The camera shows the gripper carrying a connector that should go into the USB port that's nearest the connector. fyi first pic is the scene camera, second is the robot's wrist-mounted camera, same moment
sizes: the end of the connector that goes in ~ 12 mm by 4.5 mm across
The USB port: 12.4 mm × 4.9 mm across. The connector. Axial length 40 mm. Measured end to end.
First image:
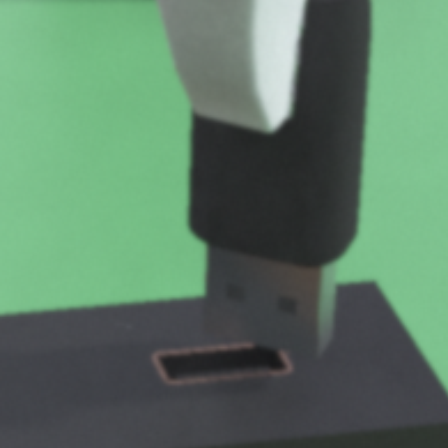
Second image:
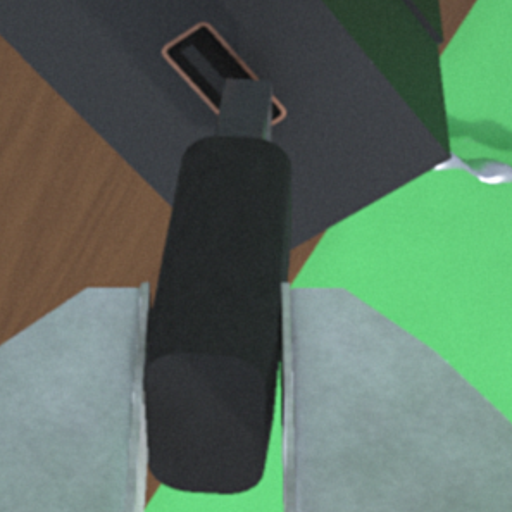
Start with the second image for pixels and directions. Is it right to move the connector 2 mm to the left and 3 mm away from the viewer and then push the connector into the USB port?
No. That move goes the wrong way. Tilt the connector's tail end 3 degrees to the right, pivoting on its tip. Twist it 38 degrees anticlockwise, as seen from its tail end. Move the connector 2 mm to the left and 3 mm toward the viewer. Then guide it straight in.

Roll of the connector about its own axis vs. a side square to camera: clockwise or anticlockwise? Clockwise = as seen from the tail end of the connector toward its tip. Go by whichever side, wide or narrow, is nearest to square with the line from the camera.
anticlockwise

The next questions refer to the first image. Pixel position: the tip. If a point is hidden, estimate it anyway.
[267, 335]

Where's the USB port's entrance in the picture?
[222, 363]

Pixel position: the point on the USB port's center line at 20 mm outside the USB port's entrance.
[238, 186]

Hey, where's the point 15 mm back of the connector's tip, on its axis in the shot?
[273, 206]

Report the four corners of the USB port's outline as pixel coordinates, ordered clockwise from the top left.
[155, 355], [274, 344], [290, 370], [168, 382]

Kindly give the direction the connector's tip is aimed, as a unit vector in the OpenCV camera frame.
[0.03, 0.83, 0.55]

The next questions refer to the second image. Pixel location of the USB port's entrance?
[225, 82]

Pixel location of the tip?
[248, 132]

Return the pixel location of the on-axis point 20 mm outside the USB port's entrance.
[216, 212]

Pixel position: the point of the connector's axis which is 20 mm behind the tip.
[229, 261]

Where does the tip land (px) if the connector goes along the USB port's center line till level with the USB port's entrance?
[248, 114]

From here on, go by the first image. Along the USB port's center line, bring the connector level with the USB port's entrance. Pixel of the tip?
[264, 361]

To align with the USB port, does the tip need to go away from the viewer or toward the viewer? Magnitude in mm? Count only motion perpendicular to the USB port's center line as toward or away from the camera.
1 mm toward
